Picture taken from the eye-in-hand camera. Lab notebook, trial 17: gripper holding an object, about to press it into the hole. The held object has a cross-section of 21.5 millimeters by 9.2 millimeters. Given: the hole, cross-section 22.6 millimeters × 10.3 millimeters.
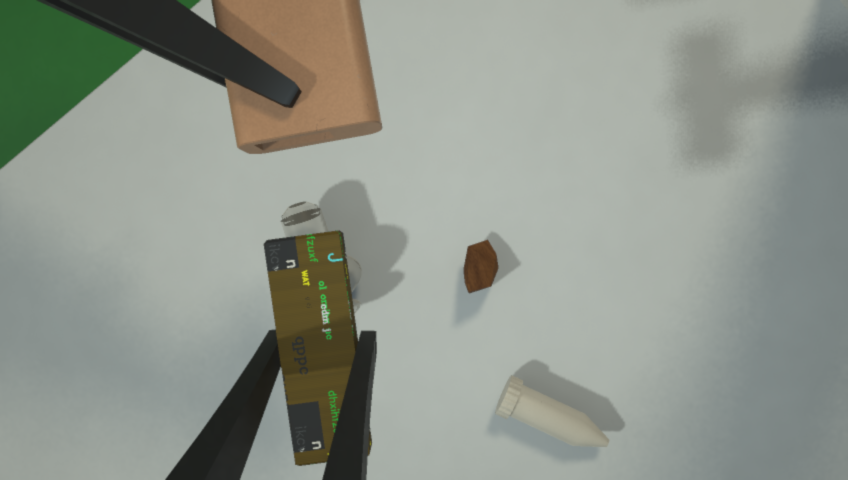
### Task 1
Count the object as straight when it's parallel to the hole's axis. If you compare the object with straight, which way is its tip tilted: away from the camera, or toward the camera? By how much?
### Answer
Toward the camera, 3 degrees
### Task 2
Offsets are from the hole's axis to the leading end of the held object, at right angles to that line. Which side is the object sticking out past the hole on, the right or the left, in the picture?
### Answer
left
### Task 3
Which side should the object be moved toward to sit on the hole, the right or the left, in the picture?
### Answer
right
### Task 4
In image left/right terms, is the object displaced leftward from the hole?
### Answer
Yes
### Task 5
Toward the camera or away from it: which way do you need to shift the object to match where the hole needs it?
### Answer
Away
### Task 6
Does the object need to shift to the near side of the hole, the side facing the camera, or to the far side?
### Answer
far
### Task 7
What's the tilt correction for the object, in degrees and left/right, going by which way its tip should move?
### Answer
2° left
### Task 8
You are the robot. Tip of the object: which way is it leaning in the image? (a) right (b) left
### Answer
a
